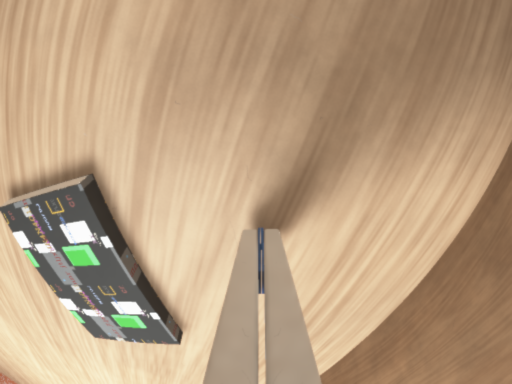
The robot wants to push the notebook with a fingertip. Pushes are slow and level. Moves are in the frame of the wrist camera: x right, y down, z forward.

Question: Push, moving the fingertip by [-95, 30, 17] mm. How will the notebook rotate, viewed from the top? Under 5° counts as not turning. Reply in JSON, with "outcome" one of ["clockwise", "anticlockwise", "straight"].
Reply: {"outcome": "straight"}
